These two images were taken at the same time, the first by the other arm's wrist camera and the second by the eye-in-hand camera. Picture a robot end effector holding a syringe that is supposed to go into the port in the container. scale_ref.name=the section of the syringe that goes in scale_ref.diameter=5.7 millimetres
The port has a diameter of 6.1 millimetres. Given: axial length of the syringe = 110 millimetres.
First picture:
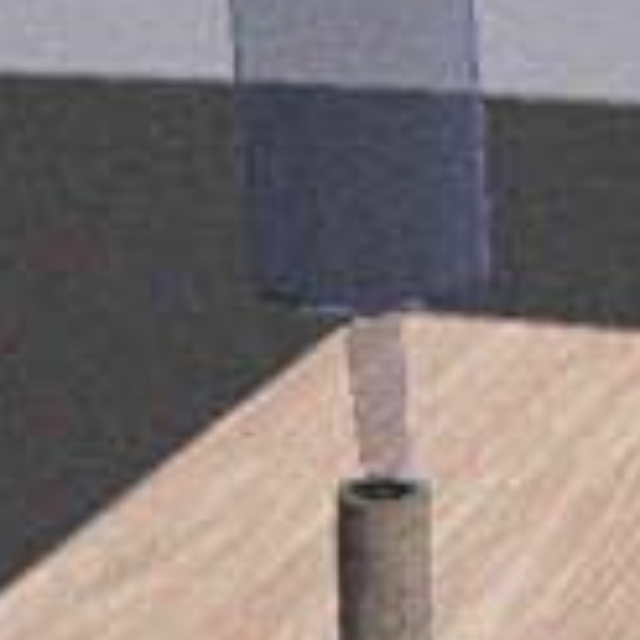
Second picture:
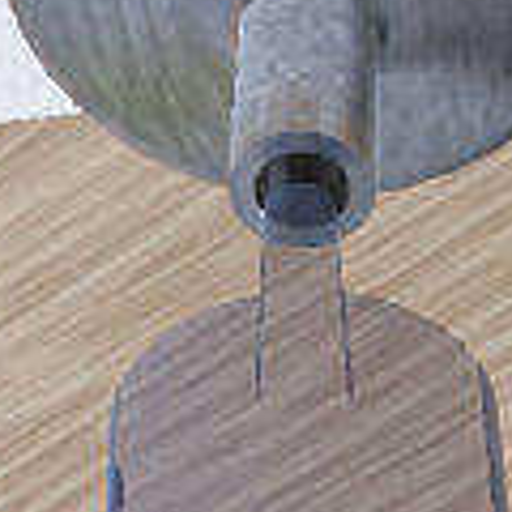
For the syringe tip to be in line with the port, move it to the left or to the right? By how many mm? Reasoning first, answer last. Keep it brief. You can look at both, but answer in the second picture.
Tip at (299, 210), port at (302, 190)
Gap along the axis ≈ 2.1 mm
Pushed straight in, it lands at (300, 188)
Its miss has a component of 1.6 px to the left
Scale that way ≈ 15.94 px/mm
Offset = 1.6 / 15.94 = 0.1 mm
So: right, 0.1 mm

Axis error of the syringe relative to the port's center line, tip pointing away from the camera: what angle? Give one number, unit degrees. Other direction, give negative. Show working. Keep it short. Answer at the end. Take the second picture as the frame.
If it were straight, the syringe would be seen about 39° from end-on
It's seen about 42° from end-on
Its rear end leans 42 - 39 = 3° further from the camera, so its tip points nearer to the camera
So: -3

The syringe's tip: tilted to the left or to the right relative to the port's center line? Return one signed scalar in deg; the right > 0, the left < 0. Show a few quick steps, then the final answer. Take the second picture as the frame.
Tip at (299, 210)
20 mm back along its center line: (305, 446)
If it were straight, that would be at (290, 434)
The difference has a component of 15.0 px to the right
At about 17.75 px/mm, that's 15.0 / 17.75 = 0.8 mm
Its rear end leans asin(0.8 / 20) = 2° that way, so its tip points to the left
So: -2
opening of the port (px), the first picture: (383, 490)
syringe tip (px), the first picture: (384, 469)
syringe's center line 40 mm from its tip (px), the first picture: (355, 54)
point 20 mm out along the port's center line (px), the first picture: (381, 288)
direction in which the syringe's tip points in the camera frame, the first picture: [0.04, 0.92, 0.40]
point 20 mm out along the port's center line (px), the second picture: (293, 410)
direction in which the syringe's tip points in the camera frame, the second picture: [-0.04, -0.66, 0.75]
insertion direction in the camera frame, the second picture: [0.00, -0.62, 0.78]
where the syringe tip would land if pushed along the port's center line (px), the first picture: (385, 490)
